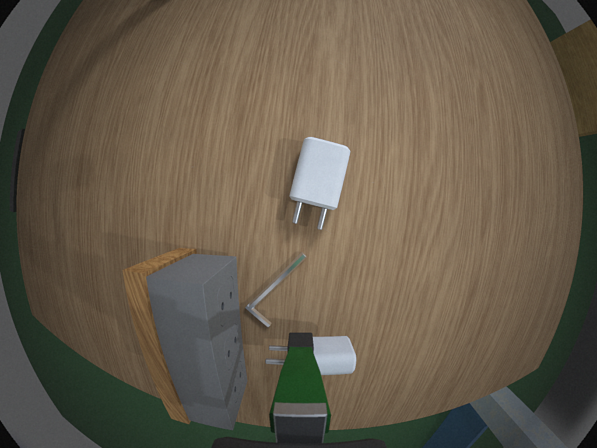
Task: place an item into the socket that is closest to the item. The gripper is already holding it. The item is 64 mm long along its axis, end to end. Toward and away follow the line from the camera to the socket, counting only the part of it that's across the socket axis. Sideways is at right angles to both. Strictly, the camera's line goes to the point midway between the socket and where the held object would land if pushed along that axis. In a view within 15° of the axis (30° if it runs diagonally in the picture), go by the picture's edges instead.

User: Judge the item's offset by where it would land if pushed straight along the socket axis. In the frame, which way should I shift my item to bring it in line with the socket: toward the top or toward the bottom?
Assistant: top
